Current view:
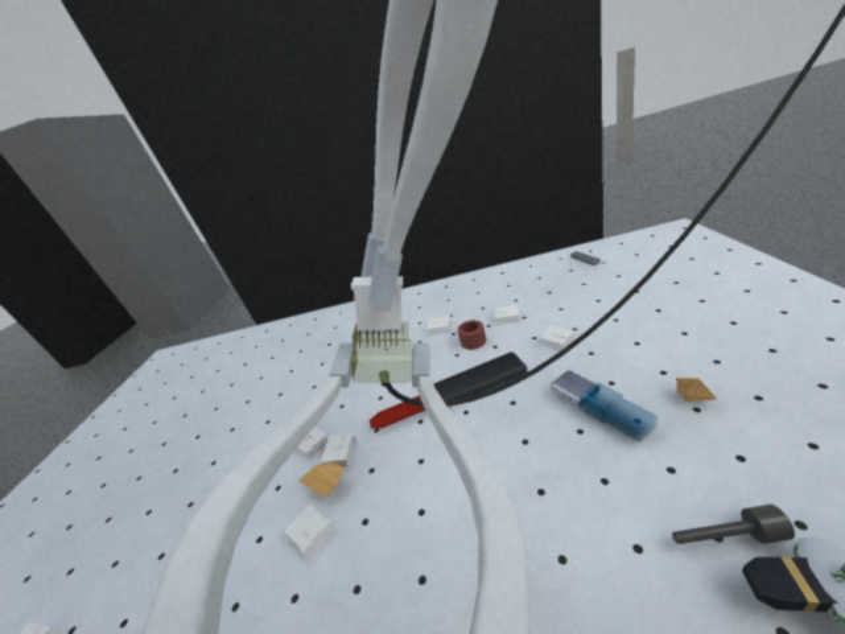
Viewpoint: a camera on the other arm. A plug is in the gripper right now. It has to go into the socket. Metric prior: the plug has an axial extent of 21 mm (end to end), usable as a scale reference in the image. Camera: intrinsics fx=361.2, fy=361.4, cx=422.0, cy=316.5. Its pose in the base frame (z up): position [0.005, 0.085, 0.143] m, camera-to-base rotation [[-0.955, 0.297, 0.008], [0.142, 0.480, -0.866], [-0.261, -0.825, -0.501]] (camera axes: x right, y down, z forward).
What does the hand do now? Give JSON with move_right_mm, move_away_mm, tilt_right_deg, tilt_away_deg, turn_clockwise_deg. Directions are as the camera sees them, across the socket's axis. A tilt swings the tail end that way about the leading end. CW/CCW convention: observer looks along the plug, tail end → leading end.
{"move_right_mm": 0.3, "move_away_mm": -0.1, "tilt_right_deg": 0, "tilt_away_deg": 0, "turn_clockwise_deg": 0}
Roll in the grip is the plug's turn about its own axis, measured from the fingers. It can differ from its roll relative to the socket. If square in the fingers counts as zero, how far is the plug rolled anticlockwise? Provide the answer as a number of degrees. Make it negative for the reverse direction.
-17
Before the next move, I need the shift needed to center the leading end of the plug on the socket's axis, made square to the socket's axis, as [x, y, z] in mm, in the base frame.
[-0.3, 0.1, -0.1]
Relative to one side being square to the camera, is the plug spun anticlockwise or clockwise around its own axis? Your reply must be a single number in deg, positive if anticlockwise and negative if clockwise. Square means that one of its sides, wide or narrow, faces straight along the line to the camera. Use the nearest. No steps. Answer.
-7
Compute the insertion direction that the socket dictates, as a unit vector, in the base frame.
[0.26, 0.00, -0.96]
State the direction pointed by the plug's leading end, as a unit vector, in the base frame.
[0.26, 0.00, -0.96]
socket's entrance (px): (381, 328)
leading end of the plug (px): (380, 325)
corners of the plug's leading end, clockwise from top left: (360, 321), (401, 321), (401, 330), (357, 330)
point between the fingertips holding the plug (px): (374, 297)
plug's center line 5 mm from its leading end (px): (379, 315)
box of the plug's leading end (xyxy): [357, 321, 401, 330]
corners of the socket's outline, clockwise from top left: (360, 324), (403, 323), (403, 333), (357, 334)
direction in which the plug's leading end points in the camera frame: [0.00, 0.88, 0.48]
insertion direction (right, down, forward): [0.00, 0.87, 0.49]
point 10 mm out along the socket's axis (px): (380, 307)
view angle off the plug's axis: 60°
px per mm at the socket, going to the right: 2.4
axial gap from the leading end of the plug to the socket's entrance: 1.4 mm
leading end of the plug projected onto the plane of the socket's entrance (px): (380, 328)
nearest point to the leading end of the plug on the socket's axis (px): (381, 325)
